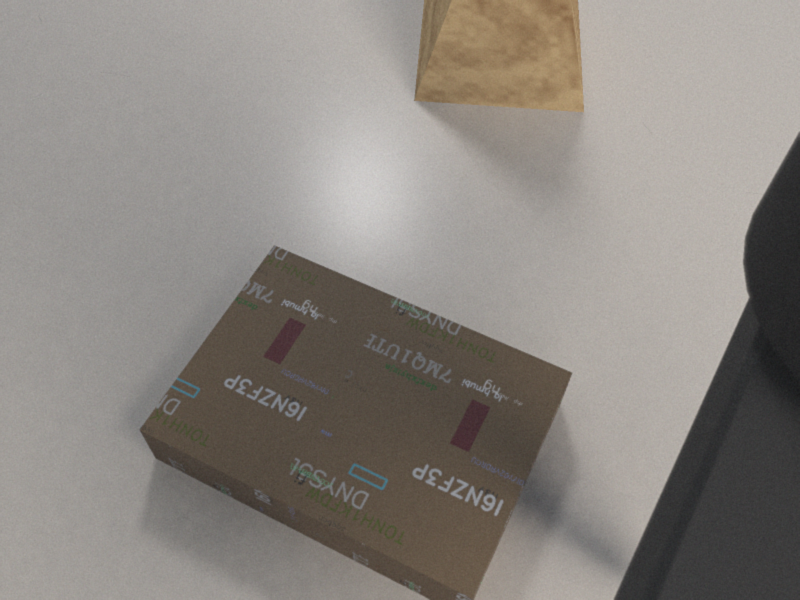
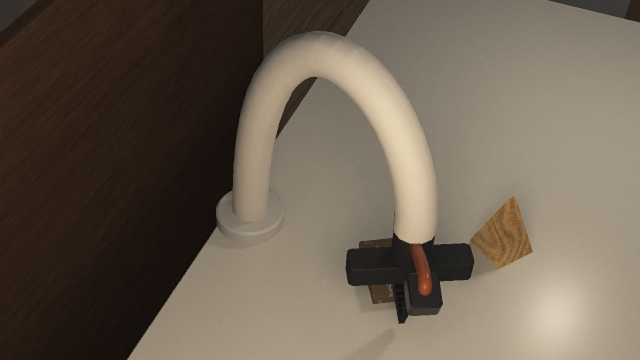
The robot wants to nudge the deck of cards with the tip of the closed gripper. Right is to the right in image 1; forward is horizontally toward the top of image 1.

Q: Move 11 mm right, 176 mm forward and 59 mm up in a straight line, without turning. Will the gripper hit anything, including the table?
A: No
